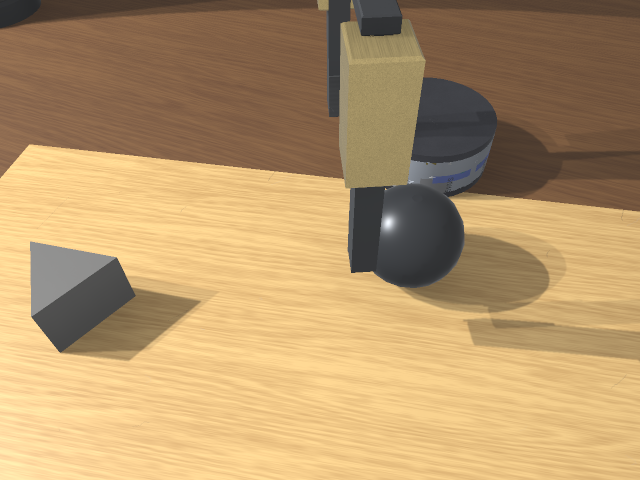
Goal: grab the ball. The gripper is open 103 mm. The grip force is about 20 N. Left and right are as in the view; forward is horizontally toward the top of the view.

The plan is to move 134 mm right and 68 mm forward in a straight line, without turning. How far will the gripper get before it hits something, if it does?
About 28 mm
